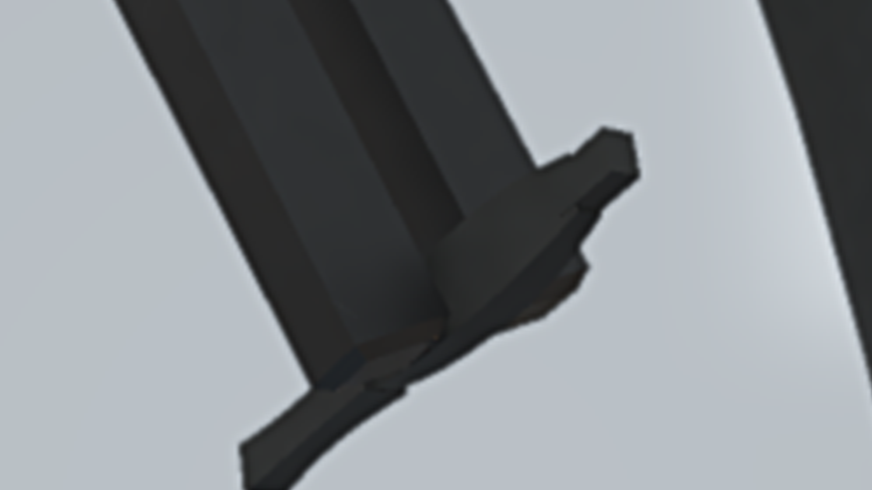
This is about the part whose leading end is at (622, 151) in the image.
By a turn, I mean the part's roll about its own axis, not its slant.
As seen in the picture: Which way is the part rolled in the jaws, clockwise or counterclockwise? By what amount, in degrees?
Clockwise, 23 degrees

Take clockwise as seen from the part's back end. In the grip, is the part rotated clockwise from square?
No

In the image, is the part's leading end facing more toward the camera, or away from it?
Toward
